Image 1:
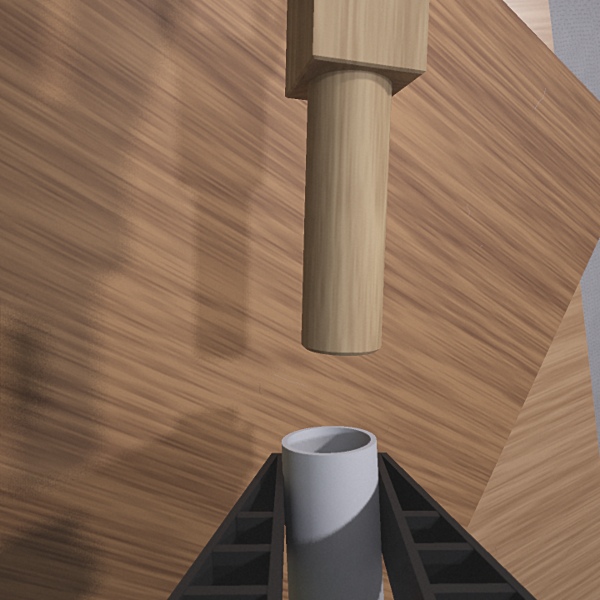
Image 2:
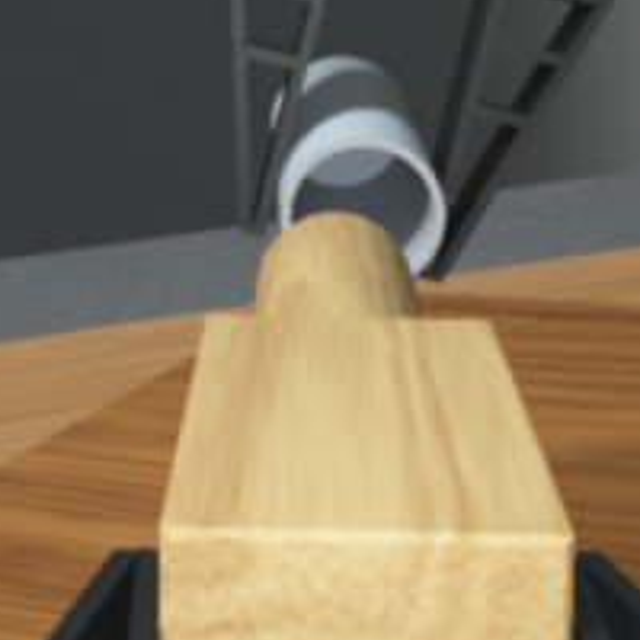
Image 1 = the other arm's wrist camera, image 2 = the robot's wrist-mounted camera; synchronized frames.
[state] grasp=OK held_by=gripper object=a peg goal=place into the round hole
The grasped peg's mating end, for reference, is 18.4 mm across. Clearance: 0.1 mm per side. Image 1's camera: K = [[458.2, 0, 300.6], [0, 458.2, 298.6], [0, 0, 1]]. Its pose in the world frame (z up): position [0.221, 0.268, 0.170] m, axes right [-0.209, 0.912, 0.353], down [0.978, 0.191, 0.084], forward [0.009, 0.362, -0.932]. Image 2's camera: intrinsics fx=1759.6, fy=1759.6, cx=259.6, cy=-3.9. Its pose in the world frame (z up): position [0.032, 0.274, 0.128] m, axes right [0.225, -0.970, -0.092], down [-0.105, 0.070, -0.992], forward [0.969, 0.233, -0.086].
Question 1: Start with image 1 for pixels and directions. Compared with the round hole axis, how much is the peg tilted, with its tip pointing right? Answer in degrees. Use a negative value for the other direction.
-4
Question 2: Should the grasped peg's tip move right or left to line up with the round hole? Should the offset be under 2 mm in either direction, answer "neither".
left
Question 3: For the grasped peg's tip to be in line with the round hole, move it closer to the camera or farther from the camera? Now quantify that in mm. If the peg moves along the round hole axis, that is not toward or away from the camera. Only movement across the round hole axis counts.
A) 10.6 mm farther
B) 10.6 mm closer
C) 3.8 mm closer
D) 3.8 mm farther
C
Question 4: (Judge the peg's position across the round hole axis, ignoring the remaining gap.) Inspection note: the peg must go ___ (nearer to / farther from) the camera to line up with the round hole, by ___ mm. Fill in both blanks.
Nearer to, 3.8 mm
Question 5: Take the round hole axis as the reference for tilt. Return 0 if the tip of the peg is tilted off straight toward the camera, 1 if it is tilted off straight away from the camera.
1
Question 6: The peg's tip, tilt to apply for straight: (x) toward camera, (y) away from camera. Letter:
x
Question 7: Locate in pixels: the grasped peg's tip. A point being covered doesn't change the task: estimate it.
(340, 348)
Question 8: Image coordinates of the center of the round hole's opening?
(328, 439)
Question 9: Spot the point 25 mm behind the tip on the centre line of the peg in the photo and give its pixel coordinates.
(344, 239)
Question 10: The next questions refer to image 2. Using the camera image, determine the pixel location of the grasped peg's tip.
(335, 288)
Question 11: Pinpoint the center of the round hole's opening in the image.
(362, 216)
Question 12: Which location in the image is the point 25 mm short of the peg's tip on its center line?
(338, 346)
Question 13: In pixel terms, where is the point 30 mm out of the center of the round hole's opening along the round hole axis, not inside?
(382, 299)
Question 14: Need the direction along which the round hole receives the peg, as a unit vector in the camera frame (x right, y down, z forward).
[-0.02, -0.19, 0.98]
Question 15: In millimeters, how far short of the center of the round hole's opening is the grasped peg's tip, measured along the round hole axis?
19.8 mm
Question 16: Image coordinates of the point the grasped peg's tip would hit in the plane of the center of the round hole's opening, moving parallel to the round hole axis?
(326, 234)
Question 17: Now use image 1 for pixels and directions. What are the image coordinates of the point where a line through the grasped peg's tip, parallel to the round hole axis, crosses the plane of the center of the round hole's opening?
(344, 433)
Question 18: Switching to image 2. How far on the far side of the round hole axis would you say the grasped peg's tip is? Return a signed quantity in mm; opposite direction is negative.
1.4
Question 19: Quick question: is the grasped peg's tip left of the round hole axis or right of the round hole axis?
left
